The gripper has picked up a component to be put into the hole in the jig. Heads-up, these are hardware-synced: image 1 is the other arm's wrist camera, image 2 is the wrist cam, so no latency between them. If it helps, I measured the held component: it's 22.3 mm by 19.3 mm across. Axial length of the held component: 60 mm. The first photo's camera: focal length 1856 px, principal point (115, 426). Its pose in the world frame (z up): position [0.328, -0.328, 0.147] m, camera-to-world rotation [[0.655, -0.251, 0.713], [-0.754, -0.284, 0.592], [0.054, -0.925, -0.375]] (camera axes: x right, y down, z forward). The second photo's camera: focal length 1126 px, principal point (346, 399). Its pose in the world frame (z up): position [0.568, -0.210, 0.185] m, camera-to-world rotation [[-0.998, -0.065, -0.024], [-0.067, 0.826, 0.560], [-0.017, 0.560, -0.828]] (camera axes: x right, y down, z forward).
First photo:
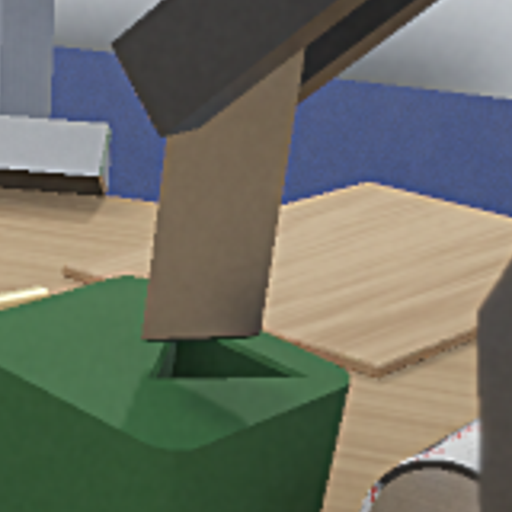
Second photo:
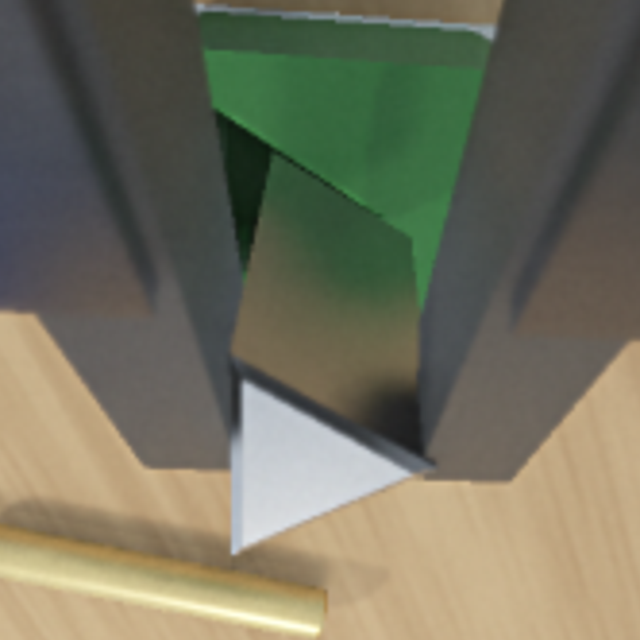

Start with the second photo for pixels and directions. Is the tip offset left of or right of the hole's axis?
right
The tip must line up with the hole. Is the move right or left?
left
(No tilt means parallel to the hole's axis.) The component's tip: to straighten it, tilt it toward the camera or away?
Away, by 2°.
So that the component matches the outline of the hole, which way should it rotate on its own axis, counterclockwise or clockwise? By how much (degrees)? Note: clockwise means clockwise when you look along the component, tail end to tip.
1 deg clockwise
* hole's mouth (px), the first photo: (211, 356)
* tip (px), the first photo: (186, 328)
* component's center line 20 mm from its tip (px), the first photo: (201, 220)
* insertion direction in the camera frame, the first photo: [-0.14, 0.88, 0.44]
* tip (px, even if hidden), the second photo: (318, 230)
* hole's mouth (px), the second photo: (263, 206)
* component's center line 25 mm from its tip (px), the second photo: (312, 306)
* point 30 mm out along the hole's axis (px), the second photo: (244, 283)
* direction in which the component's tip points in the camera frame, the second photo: [0.01, -0.49, 0.87]
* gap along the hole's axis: 7 mm
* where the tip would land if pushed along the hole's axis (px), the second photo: (320, 214)
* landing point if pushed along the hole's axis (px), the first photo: (180, 365)
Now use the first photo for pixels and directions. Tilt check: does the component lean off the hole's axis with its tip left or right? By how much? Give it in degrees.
2 deg right
